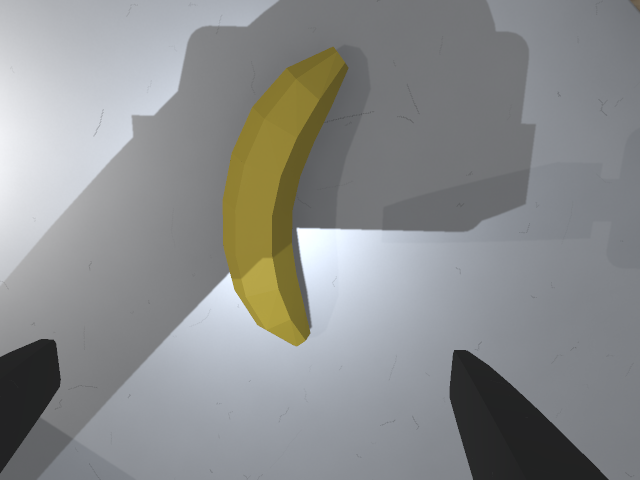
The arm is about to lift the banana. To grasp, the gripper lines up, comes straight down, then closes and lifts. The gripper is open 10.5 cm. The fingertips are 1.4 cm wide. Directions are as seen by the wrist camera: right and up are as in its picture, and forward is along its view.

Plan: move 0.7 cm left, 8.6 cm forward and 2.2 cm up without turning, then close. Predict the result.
It's held firmly, and lifts cleanly.

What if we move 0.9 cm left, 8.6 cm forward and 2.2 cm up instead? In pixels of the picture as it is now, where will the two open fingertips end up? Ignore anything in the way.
(132, 265) and (382, 272)

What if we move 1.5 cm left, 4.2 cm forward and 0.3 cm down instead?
(71, 345) and (379, 353)

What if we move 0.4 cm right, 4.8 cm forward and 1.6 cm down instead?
(131, 377) and (430, 385)
